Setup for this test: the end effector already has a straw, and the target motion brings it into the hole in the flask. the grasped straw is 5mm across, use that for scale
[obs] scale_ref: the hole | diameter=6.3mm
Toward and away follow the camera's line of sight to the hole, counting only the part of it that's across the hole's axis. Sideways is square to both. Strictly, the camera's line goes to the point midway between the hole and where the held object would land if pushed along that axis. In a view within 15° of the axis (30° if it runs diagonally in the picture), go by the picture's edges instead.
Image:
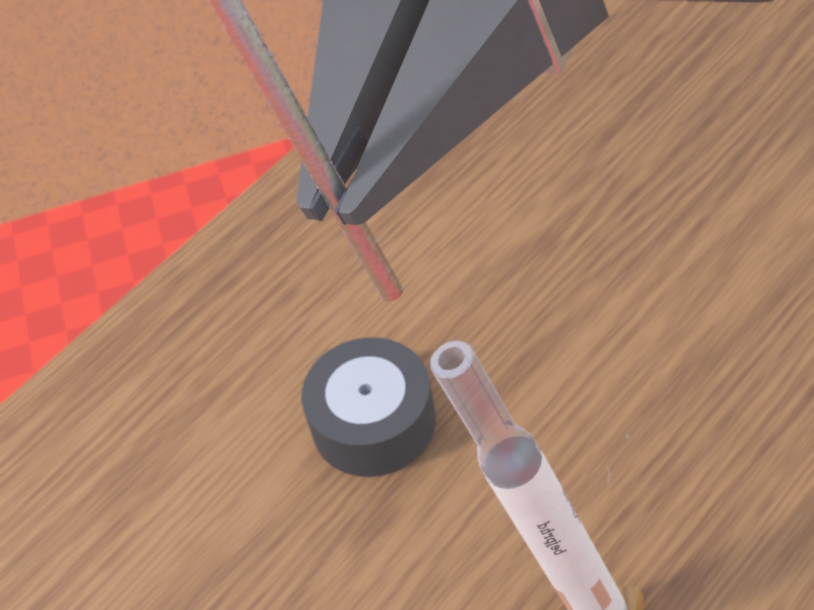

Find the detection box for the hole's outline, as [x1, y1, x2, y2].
[437, 346, 464, 370]

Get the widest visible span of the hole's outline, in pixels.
29

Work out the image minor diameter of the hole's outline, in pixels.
21

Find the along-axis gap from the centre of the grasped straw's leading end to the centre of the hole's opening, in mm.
21.2

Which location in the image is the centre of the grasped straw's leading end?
[392, 292]

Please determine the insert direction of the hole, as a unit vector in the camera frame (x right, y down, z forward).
[0.36, 0.61, 0.70]

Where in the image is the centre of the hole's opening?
[451, 358]

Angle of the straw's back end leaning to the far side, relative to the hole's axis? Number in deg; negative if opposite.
2

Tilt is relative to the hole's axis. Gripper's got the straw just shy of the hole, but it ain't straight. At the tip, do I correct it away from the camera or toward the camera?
Away

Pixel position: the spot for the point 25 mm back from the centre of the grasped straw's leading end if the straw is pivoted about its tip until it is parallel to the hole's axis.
[345, 215]

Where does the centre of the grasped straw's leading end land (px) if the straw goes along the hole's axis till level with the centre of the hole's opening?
[427, 351]

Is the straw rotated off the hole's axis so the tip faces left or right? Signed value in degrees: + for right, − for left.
-1

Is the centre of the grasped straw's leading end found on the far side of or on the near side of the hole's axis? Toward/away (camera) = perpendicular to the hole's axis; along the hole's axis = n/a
far side

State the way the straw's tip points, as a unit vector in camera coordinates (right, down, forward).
[0.36, 0.65, 0.67]
